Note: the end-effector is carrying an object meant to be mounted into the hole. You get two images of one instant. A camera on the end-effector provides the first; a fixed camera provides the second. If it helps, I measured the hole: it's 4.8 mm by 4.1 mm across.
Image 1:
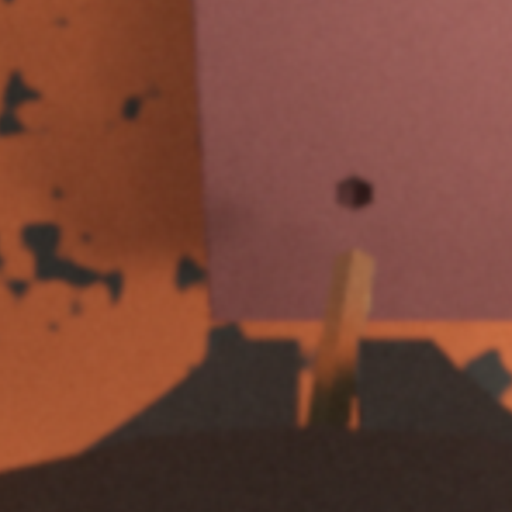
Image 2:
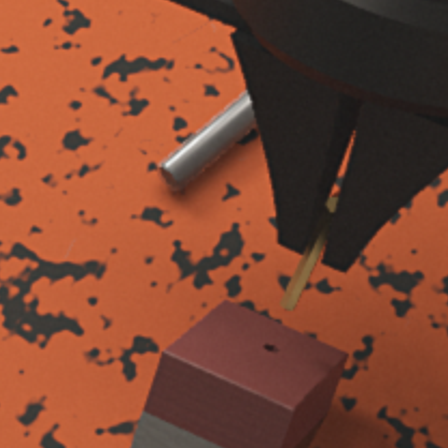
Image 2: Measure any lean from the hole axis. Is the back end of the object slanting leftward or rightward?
It slants rightward.
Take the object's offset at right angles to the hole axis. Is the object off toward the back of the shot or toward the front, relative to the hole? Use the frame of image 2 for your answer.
Toward the back
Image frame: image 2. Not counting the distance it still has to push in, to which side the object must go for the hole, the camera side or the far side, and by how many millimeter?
To the camera side, 0.9 mm.
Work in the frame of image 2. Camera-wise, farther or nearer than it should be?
Farther
